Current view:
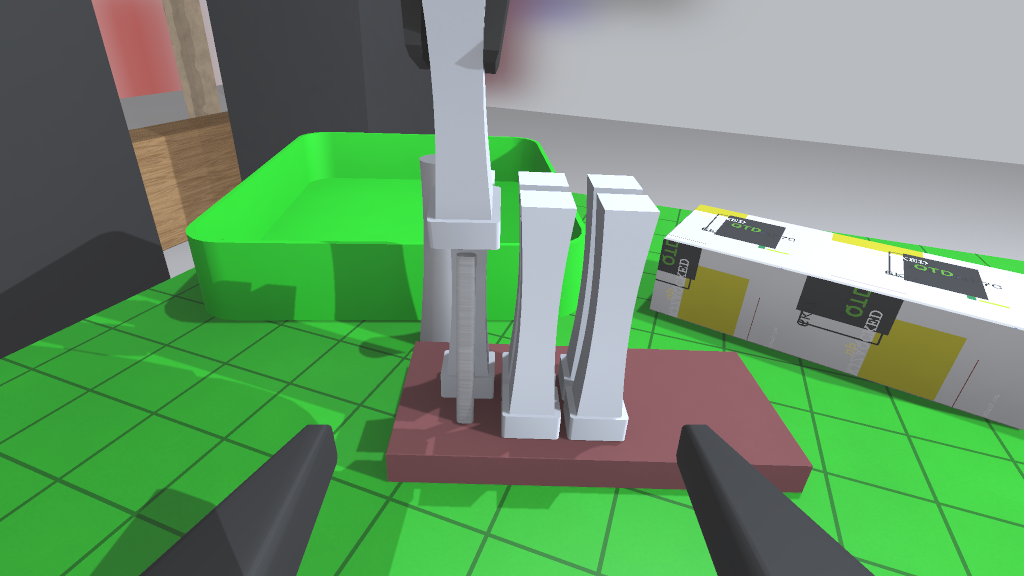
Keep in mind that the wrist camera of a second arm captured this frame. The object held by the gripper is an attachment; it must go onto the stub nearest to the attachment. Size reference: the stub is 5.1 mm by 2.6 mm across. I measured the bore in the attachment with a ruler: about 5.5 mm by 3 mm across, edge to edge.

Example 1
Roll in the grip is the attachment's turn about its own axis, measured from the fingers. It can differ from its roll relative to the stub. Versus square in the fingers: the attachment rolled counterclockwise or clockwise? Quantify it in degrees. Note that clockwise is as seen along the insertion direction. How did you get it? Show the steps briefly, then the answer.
Across its bottom, its midline runs from [432, 230] to [500, 231]
Square in the fingers, that would run from [432, 229] to [500, 231]
So it's rolled about 1° counterclockwise
Answer: counterclockwise, 1 degree
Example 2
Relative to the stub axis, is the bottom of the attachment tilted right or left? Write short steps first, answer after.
Bottom at [466, 230]
30 mm back along its center line: [461, 118]
If it were straight, that would be at [467, 104]
The difference has a component of 5.8 px left
At about 4.7 px/mm, that's 5.8 / 4.7 = 1.2 mm
Its upper end leans asin(1.2 / 30) = 2° that way, so its bottom points right
Answer: right
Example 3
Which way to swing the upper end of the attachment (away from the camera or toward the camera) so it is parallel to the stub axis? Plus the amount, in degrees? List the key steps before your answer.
If it were straight, the attachment would be seen about 68° from end-on
It's seen about 50° from end-on
Its upper end leans 68 - 50 = 18° toward the camera, so its bottom points away from the camera
Answer: away, 18 degrees
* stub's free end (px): [466, 254]
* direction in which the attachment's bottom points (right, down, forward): [-0.02, 0.70, 0.71]
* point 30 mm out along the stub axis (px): [467, 134]
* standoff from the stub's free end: 6.4 mm
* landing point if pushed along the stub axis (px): [466, 254]
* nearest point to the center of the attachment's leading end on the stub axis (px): [466, 230]
